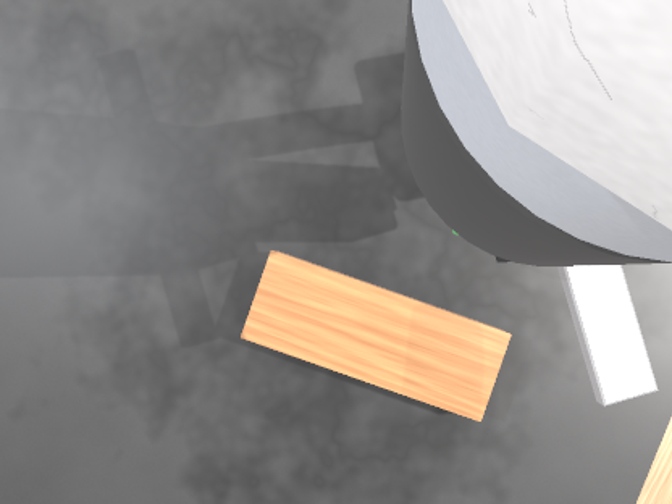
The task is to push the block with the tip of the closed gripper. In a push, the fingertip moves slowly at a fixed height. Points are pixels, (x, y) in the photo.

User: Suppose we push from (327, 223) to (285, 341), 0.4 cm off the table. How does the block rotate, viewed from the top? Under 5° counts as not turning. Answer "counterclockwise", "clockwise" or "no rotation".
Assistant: counterclockwise
